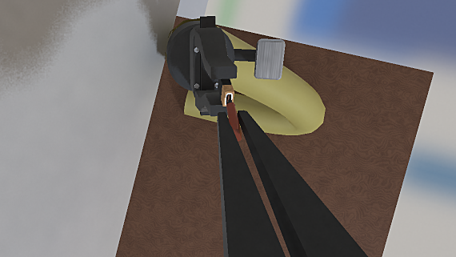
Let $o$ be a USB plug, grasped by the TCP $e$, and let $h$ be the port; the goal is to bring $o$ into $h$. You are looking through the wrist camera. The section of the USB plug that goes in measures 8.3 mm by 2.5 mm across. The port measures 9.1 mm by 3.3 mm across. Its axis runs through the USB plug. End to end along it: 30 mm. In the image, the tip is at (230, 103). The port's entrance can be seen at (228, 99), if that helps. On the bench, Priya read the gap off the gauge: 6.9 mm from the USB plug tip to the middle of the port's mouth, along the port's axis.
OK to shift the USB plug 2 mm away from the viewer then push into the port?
No. Tilt the USB plug's rear end 4° to the right, pivoting on its tip. Turn it 19° clockwise, as seen from its rear end. Then make that move, and slide it straight in.

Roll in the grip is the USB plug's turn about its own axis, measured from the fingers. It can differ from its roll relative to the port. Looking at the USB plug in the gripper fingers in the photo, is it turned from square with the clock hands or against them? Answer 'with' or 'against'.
against

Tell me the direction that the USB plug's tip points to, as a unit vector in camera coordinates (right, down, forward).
[-0.01, -0.64, 0.76]

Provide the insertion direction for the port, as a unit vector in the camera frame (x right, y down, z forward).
[-0.09, -0.64, 0.76]

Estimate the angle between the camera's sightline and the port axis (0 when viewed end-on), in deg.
39°

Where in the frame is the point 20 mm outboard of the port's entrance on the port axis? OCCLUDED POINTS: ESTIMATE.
(234, 118)

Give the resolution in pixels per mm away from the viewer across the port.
1.2

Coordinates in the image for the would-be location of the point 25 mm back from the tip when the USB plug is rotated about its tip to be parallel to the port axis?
(239, 129)

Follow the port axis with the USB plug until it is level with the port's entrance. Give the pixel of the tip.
(228, 97)
